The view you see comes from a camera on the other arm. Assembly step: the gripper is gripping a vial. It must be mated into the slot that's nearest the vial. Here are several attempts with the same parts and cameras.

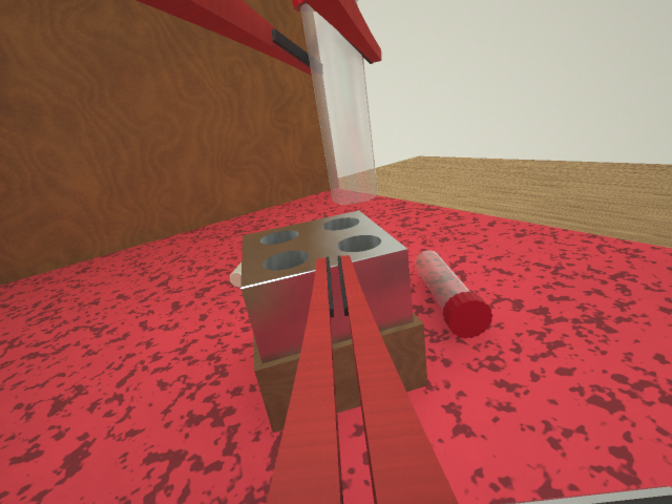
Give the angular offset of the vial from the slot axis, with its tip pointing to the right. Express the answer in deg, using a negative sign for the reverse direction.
0
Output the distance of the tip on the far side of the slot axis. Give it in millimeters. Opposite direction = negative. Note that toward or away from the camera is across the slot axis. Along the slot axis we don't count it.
-2
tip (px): [355, 197]
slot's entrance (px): [358, 243]
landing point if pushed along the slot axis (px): [361, 243]
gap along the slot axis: 27 mm

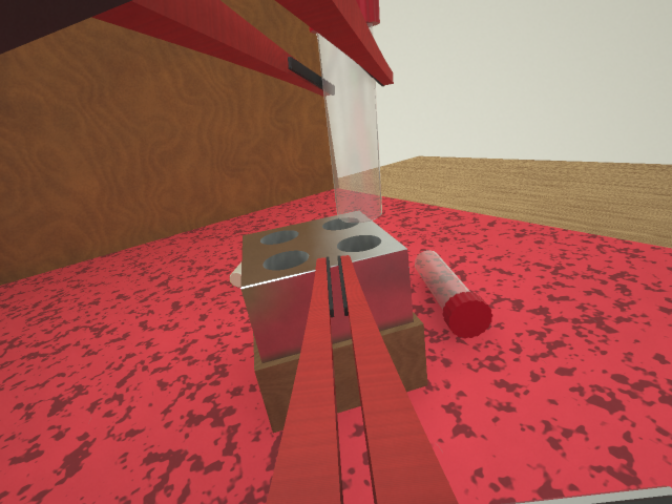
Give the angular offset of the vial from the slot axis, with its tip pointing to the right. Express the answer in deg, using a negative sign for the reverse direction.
-3
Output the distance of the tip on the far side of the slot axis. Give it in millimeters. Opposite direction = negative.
-1
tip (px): [359, 215]
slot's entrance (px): [358, 243]
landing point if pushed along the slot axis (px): [363, 243]
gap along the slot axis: 17 mm

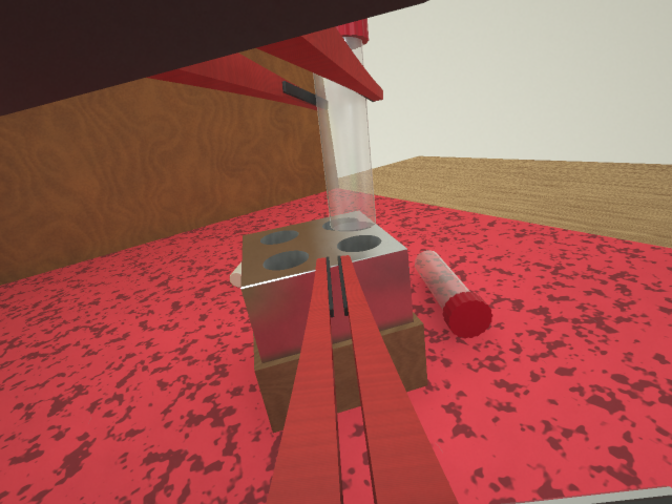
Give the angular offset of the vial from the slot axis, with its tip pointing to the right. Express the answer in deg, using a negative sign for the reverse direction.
-2
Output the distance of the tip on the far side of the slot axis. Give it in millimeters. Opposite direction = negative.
-6
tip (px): [353, 226]
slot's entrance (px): [358, 243]
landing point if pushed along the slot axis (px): [356, 247]
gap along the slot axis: 12 mm

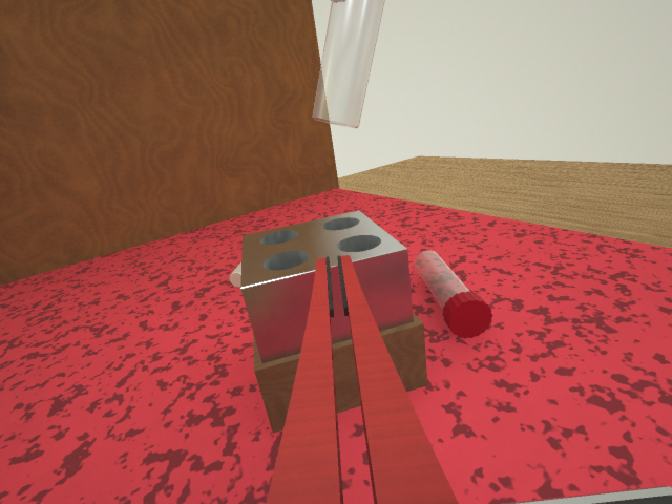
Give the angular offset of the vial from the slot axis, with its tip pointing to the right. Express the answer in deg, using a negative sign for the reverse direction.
-20
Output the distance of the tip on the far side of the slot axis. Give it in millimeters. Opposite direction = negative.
6
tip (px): [335, 124]
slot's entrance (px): [358, 243]
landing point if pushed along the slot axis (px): [351, 240]
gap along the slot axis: 65 mm

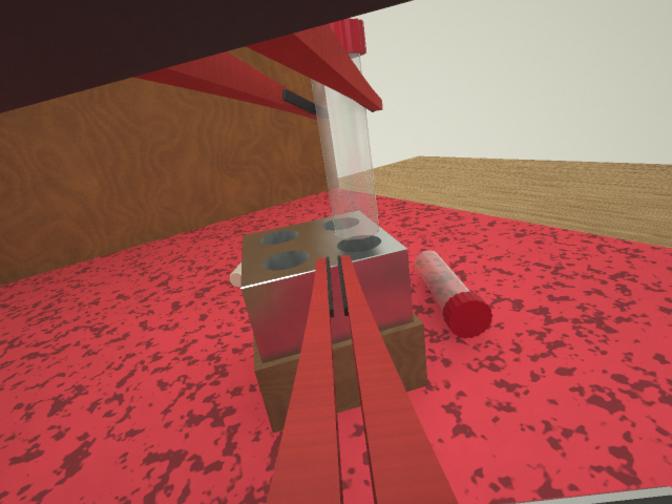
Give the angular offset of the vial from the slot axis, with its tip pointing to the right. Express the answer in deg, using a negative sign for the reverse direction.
0
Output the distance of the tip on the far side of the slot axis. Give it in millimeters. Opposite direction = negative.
0
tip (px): [357, 233]
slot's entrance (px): [358, 243]
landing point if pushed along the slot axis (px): [358, 243]
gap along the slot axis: 6 mm

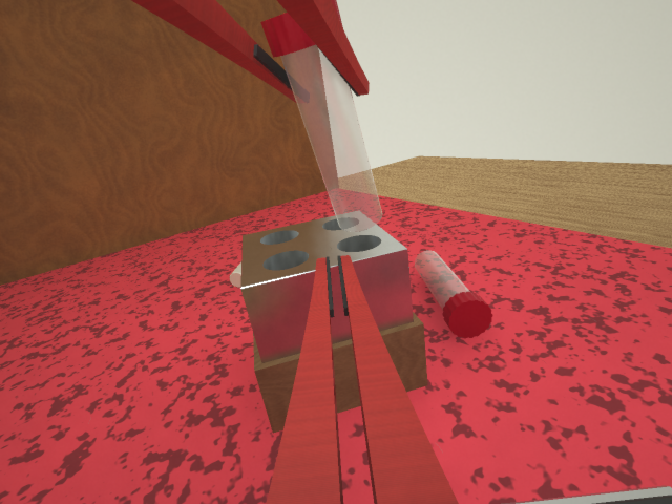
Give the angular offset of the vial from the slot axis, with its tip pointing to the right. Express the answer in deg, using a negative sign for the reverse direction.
8
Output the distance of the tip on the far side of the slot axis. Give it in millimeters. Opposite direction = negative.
-1
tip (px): [360, 220]
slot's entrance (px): [358, 243]
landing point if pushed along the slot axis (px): [363, 243]
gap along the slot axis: 14 mm

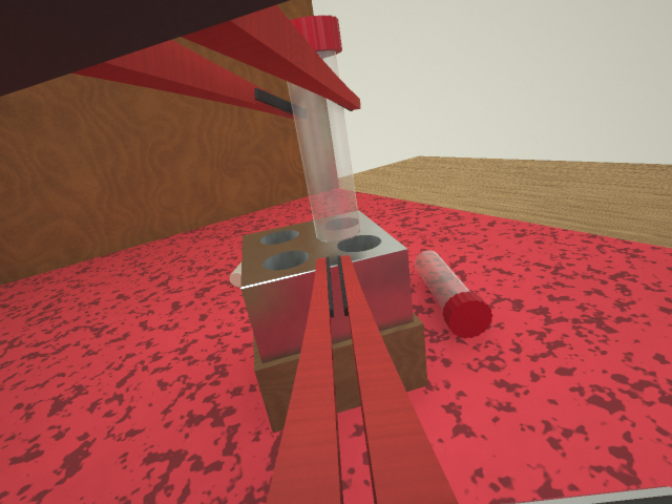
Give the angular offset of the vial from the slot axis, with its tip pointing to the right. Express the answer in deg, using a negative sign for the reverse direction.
0
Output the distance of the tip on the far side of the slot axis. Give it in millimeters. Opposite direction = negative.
-4
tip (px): [338, 234]
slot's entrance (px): [358, 243]
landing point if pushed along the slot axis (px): [340, 248]
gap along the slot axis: 8 mm

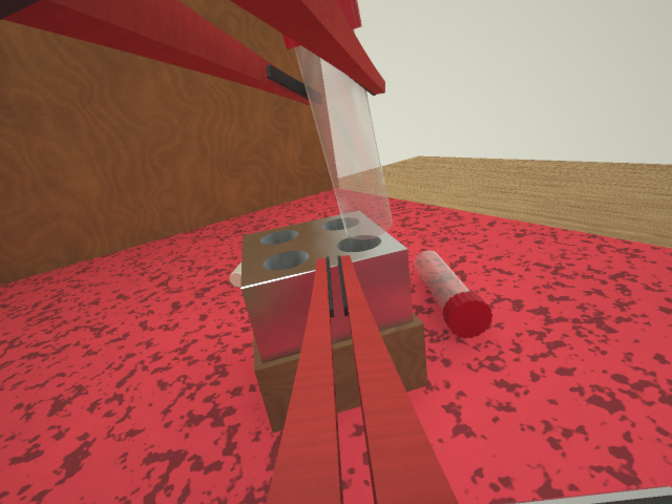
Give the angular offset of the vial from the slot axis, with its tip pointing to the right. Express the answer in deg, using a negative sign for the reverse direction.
6
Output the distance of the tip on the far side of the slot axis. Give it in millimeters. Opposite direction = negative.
-12
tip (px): [369, 228]
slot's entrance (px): [358, 243]
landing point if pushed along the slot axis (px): [371, 249]
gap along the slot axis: 12 mm
